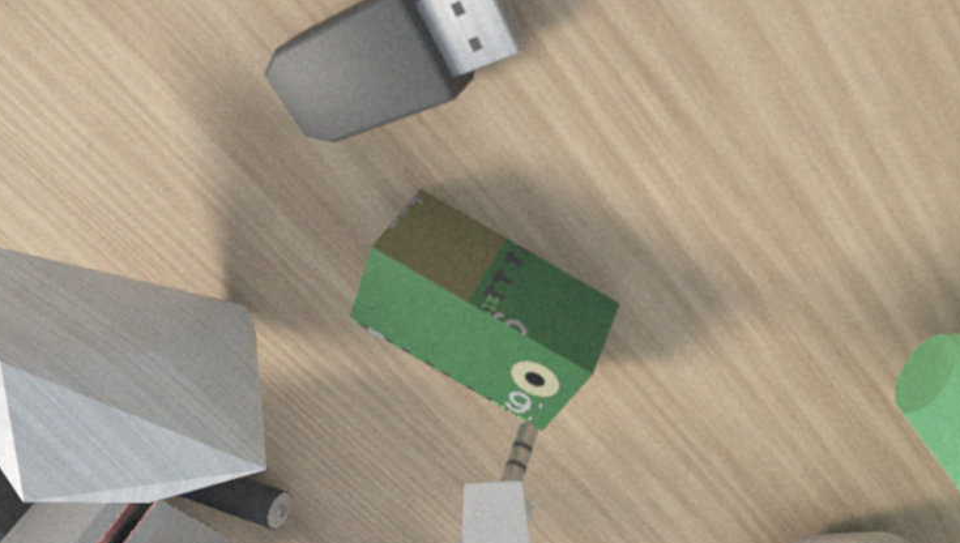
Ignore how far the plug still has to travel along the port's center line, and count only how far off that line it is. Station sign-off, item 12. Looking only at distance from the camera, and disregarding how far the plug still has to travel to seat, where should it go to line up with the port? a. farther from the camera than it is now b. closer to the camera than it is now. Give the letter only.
b

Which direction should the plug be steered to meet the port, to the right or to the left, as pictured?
It should be steered to the left.

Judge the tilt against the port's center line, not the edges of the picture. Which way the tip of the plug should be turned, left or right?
It should be turned to the right.
